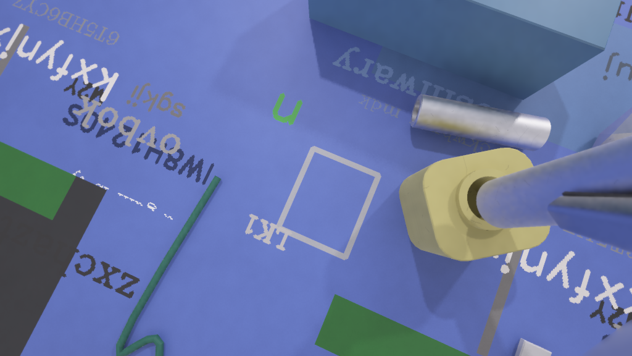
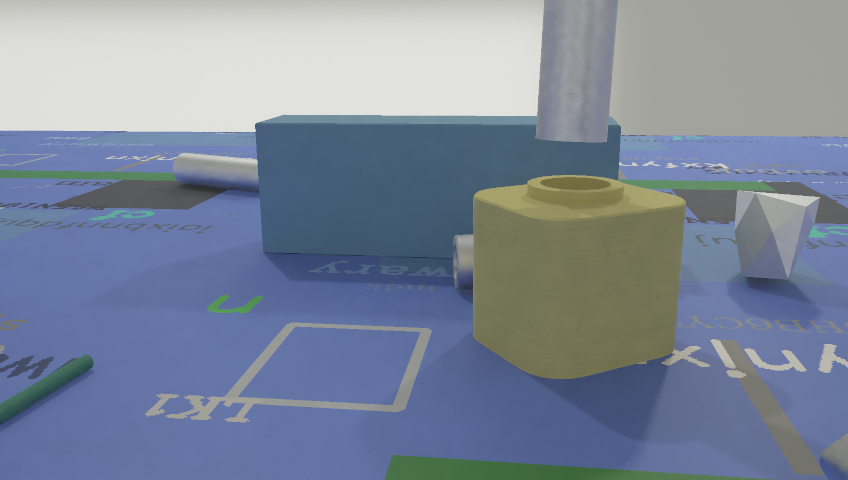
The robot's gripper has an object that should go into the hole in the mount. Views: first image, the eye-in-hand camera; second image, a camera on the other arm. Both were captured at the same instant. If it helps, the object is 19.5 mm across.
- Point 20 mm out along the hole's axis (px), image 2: [578, 112]
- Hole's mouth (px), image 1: [490, 198]
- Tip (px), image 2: [570, 139]
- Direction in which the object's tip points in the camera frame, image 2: [-0.04, 0.98, 0.18]
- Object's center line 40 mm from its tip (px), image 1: [598, 185]
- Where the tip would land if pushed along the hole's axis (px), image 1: [483, 205]
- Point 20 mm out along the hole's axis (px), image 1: [520, 194]
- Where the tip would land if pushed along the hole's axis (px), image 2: [569, 185]
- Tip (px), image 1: [500, 203]
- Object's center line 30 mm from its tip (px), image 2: [578, 28]
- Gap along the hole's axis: 12.9 mm
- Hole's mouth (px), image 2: [575, 183]
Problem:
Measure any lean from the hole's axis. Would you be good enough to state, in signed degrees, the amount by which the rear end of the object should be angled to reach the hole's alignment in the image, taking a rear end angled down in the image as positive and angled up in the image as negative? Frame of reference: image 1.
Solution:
+3°
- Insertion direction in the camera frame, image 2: [0.01, 0.97, 0.25]
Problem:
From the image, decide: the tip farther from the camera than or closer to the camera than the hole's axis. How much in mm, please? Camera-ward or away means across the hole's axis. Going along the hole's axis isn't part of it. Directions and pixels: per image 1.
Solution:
Closer, 3.5 mm
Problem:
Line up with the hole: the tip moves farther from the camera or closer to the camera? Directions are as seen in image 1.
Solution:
Farther
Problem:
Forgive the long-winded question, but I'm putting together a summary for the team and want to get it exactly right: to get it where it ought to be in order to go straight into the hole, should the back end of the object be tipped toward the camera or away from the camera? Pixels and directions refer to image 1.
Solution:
Toward
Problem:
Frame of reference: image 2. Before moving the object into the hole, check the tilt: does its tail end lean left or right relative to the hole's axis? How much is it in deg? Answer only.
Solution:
Right, 2°
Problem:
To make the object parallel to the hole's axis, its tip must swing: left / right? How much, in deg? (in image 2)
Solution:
Right, 2°
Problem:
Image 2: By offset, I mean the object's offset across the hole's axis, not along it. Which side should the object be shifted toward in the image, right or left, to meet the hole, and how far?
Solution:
Right, 1.7 mm
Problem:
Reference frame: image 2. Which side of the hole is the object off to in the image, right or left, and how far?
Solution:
Left, 1.7 mm
